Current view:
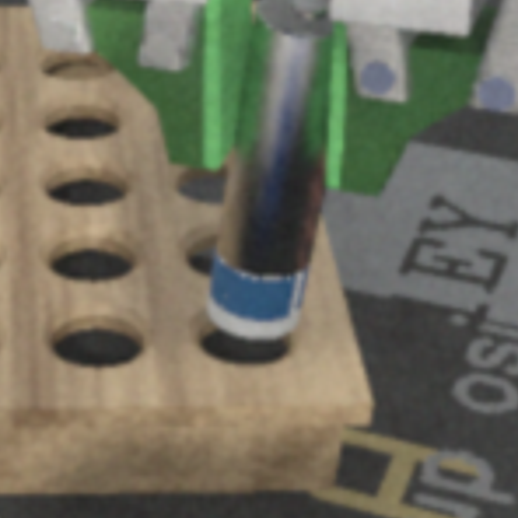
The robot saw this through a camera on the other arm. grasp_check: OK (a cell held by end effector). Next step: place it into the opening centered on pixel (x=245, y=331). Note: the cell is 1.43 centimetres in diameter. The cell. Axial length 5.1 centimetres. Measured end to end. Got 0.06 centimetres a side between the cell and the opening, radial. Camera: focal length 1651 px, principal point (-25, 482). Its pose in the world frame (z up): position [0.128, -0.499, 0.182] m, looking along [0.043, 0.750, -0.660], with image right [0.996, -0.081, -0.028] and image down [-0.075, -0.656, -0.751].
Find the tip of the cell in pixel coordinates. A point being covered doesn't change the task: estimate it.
(252, 312)
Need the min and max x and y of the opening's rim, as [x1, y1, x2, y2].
[198, 304, 292, 360]
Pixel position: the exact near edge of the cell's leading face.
(249, 339)
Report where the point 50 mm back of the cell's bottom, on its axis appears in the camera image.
(308, 12)
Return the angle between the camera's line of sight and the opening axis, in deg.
54°
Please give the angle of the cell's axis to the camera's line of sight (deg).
55°
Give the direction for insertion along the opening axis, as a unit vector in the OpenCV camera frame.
[0.03, 0.75, 0.66]
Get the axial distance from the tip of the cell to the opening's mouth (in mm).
12.1 mm
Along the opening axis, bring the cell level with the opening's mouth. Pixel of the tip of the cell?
(246, 374)
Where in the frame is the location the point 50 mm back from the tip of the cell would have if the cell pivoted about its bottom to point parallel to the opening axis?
(283, 9)
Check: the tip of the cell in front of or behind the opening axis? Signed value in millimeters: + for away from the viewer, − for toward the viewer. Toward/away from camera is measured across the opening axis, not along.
-11.5
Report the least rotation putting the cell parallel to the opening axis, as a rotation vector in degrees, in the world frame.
[-1, -4, 0]
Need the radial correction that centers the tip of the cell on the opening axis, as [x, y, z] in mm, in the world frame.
[2.2, 11.3, 0.0]
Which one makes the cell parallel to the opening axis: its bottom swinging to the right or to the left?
right
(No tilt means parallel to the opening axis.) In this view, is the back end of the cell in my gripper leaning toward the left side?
No
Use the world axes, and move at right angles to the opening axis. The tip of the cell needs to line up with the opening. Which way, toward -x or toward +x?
+x
